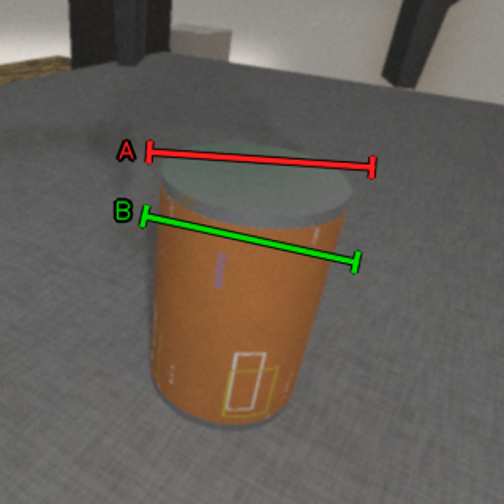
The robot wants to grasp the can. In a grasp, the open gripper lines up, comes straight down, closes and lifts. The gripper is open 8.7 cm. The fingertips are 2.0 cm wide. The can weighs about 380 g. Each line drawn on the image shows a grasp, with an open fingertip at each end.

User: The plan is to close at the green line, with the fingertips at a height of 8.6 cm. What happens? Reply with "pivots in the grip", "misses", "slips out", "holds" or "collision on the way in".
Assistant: holds
